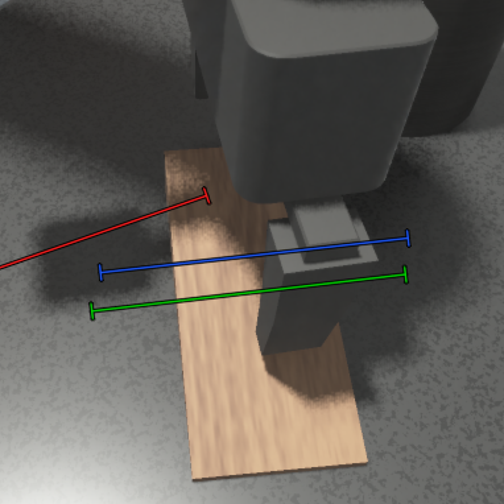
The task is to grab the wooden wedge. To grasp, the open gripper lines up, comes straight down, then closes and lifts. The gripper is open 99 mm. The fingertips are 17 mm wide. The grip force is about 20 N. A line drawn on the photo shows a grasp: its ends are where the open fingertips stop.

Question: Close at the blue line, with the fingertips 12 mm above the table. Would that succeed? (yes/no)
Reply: yes
